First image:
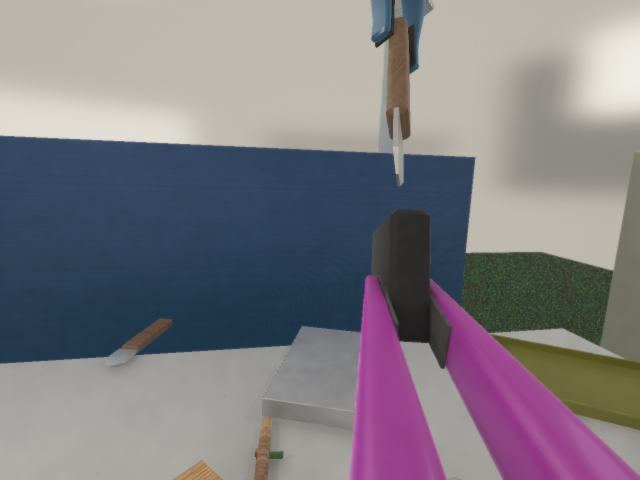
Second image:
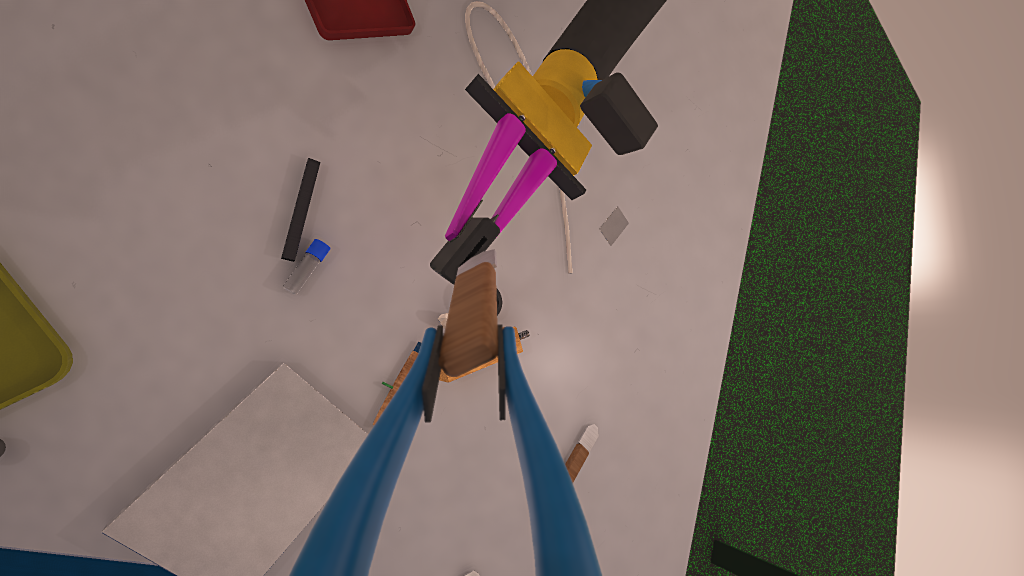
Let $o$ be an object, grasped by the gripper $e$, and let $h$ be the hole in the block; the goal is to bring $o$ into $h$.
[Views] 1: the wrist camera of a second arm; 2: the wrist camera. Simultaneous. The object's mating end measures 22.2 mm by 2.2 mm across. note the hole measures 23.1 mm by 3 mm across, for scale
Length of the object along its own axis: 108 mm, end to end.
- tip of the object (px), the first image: (398, 180)
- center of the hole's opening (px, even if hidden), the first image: (394, 221)
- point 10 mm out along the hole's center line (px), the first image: (394, 197)
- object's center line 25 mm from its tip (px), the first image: (398, 136)
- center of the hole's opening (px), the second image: (473, 252)
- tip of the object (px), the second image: (477, 255)
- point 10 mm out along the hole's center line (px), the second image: (478, 253)
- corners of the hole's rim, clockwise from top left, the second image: (484, 235), (487, 239), (463, 269), (459, 265)
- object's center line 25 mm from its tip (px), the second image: (476, 271)
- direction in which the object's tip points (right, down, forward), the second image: [-0.05, -0.40, 0.92]
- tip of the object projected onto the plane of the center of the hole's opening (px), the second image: (469, 253)
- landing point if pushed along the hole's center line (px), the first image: (397, 222)
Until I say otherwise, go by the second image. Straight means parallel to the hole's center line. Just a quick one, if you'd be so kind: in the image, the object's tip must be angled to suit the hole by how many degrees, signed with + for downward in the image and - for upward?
+17.5°
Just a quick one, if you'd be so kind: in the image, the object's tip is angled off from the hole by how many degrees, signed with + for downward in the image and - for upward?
-17.5°
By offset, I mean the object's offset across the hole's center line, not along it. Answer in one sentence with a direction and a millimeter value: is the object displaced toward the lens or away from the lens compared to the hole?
It is displaced 2.2 mm toward the lens.
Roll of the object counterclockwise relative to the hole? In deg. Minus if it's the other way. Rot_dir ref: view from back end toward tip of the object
-18.9
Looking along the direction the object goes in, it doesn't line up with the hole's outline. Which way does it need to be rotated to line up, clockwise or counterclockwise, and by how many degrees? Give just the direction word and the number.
counterclockwise 18.9
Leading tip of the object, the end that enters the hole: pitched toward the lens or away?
Away
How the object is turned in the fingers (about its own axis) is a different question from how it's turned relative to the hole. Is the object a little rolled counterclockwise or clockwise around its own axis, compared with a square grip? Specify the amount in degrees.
27.9° counterclockwise
